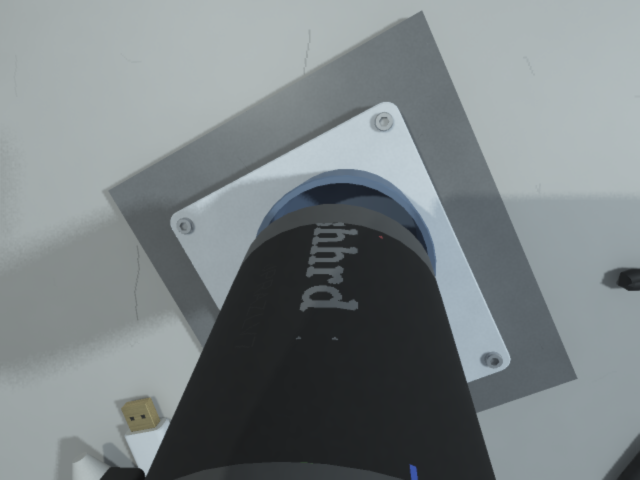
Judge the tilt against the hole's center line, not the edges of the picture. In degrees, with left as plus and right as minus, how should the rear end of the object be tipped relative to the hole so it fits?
+4°
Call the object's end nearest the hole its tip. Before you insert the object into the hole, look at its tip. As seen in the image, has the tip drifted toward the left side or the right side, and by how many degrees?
The left side, 4 degrees
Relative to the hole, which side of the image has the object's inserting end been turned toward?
Left
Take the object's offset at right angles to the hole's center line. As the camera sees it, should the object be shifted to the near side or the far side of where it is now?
the far side
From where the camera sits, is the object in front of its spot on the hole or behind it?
in front
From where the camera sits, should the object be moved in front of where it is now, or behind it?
behind
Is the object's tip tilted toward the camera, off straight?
Yes.
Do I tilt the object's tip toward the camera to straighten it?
No.
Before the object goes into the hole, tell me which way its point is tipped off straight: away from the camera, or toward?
Toward
